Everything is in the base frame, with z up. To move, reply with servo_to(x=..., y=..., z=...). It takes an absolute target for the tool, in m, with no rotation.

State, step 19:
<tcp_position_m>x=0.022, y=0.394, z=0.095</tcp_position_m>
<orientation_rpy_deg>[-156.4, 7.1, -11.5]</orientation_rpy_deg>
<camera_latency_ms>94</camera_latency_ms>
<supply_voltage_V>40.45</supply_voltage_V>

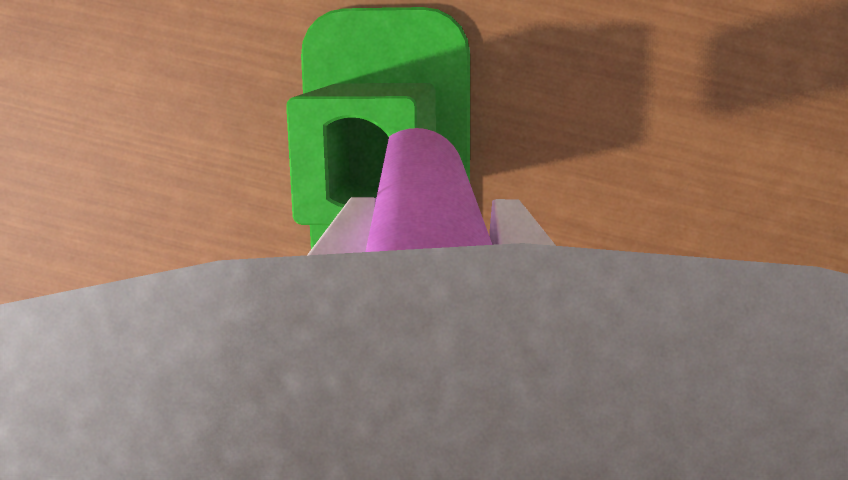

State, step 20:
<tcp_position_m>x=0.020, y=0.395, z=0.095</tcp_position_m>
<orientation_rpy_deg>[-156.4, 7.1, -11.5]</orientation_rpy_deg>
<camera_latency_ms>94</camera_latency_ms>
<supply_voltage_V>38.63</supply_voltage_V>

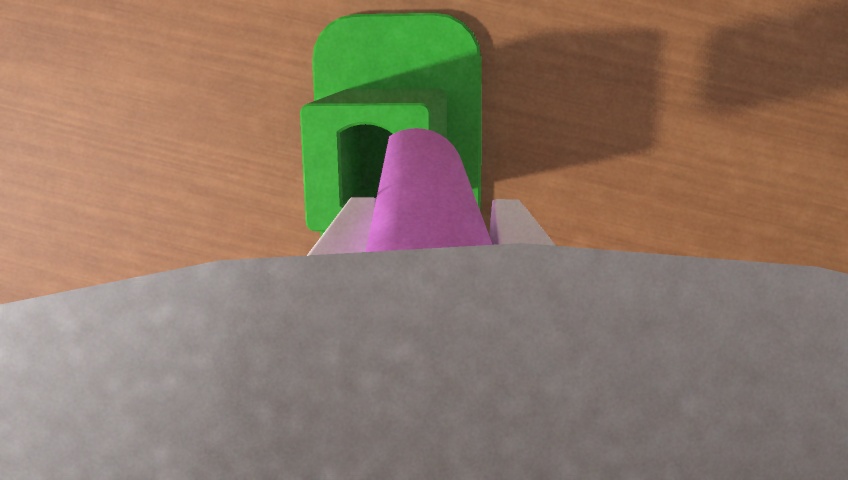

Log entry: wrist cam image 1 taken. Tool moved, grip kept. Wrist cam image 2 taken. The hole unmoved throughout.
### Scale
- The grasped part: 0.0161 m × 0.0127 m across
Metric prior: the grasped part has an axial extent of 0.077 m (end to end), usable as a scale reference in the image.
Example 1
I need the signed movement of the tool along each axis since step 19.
x=-0.002, y=0.001, z=0.000
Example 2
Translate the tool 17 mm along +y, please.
servo_to(x=0.020, y=0.412, z=0.095)
